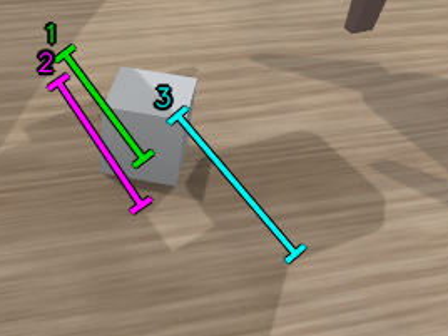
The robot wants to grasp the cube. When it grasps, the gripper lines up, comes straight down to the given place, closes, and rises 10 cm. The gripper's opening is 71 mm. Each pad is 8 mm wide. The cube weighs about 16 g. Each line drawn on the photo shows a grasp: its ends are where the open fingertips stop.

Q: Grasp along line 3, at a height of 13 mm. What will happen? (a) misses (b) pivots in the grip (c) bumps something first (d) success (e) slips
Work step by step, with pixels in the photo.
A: Open fingertips: [177, 115] and [295, 253]
Way in: a finger hits the cube at [181, 77].
Answer: c
